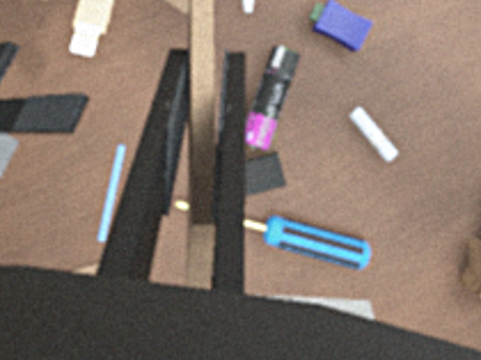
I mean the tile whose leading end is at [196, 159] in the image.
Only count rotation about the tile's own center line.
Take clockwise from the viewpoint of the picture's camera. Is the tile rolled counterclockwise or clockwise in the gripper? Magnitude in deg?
counterclockwise, 5°
